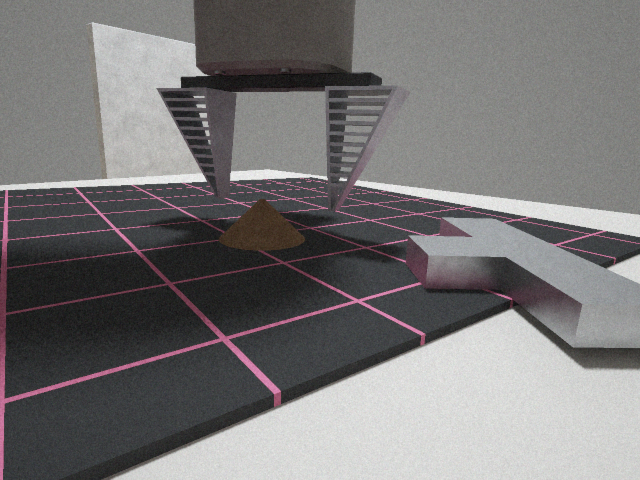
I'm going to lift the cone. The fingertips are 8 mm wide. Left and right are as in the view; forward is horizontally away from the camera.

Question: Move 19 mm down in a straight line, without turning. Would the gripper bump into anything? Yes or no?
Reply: Yes
